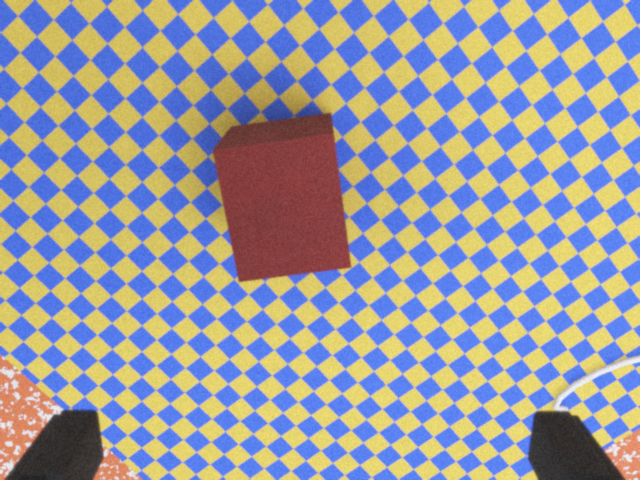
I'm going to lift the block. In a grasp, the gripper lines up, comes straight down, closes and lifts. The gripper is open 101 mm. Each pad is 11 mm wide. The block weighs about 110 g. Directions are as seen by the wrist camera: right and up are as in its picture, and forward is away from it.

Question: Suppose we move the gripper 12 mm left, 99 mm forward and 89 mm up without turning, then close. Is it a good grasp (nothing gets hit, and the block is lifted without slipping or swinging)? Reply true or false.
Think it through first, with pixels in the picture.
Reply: Open fingertips: (158, 130) and (414, 131)
Their height above the table: 32 mm
Way in: clear.
The fingers overlap it by 19 mm from their tips.
Width at the pads: 45 mm
Once gripped, the pads press on it head-on.
Weight: about 110 g
Center of mass: (287, 192), 26 mm horizontally from the middle of where it's gripped
The pads can hold that.
Answer: true

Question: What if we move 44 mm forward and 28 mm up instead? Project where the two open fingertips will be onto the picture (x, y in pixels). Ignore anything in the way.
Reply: (152, 296) and (481, 297)

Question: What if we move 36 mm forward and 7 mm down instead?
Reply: (145, 419) and (488, 419)
